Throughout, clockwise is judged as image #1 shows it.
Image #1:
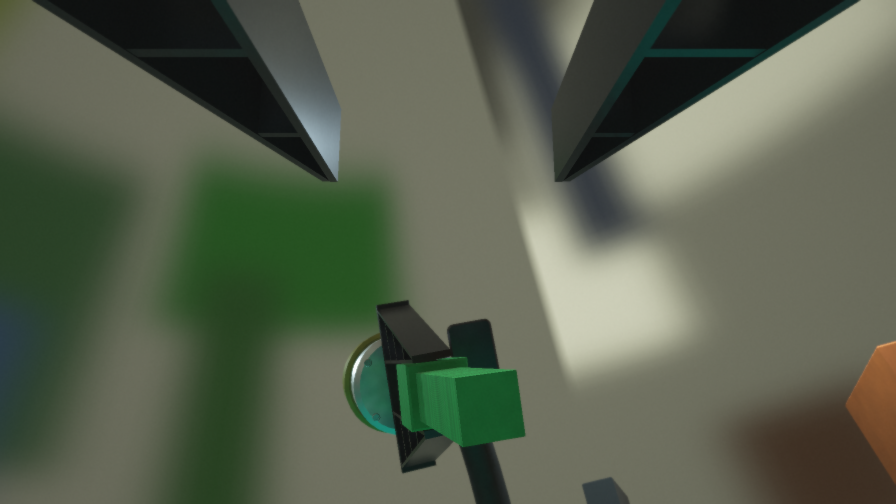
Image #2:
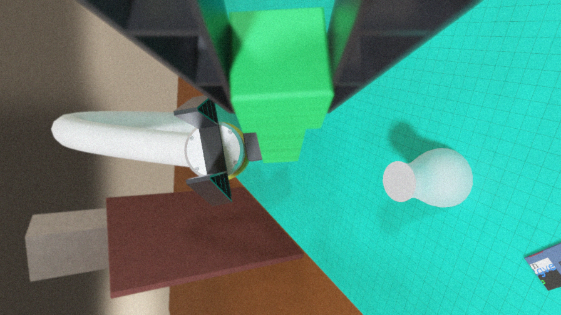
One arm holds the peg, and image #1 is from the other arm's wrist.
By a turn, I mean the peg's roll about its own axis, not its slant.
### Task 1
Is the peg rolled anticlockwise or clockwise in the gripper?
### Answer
Clockwise
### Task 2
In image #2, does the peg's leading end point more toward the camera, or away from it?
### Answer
Away
